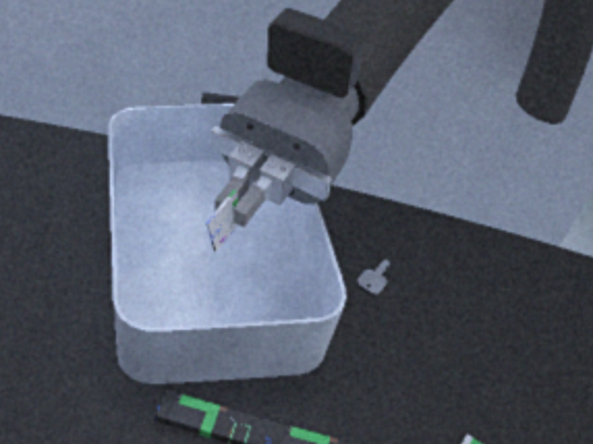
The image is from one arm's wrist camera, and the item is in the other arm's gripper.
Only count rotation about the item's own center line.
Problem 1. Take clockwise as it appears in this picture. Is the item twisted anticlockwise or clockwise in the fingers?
anticlockwise
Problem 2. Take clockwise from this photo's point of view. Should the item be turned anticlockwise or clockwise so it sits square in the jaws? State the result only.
clockwise
